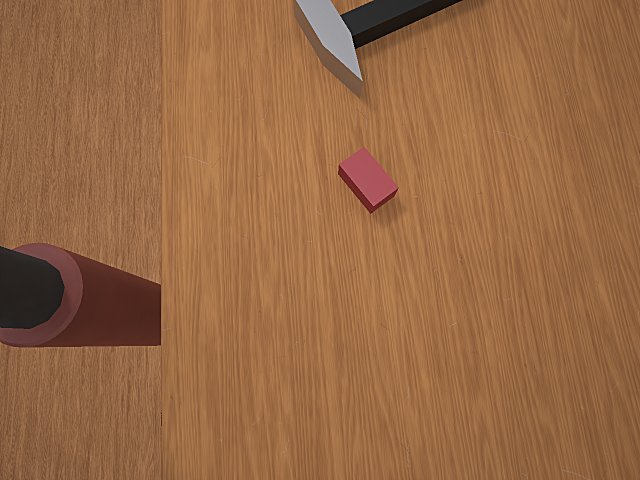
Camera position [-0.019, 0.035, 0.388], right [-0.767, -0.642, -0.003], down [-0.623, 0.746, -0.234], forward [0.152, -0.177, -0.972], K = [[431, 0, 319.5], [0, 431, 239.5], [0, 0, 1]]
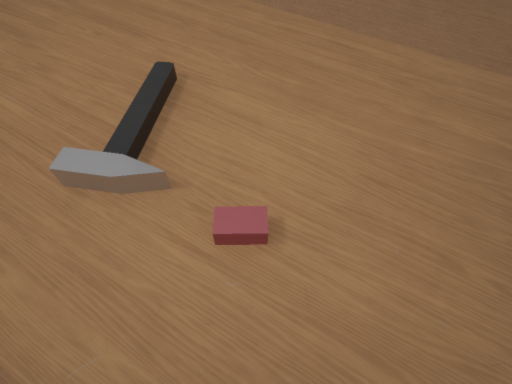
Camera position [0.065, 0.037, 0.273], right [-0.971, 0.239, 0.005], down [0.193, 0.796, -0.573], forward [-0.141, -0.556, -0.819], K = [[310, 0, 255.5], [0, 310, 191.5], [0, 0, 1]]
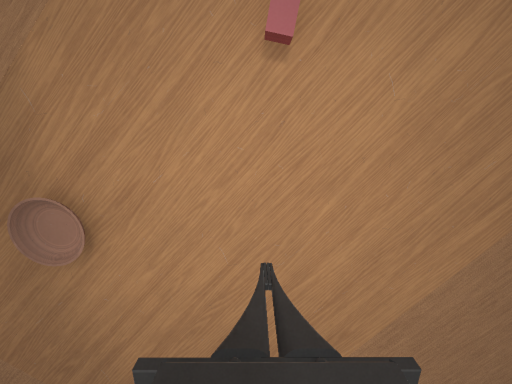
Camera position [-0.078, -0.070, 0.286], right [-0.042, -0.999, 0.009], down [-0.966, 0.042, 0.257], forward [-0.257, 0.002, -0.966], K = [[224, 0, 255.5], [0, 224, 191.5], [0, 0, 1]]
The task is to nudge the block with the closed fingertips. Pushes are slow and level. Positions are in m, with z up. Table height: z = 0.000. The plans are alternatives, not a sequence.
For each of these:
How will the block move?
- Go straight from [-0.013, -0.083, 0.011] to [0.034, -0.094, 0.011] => It slides, and turns clockwise by about 10° (seen from above).
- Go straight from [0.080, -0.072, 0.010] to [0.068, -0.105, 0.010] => It slides, and turns clockwise by about 20° (seen from above).
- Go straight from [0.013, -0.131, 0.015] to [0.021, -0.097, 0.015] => It slides, and turns clockwise by about 35° (seen from above).
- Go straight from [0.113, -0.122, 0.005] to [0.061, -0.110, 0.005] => It slides along with almost no turn.
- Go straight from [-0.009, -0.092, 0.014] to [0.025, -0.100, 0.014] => It slides along with almost no turn.
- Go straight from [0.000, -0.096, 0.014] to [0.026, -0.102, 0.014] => It slides along with almost no turn.
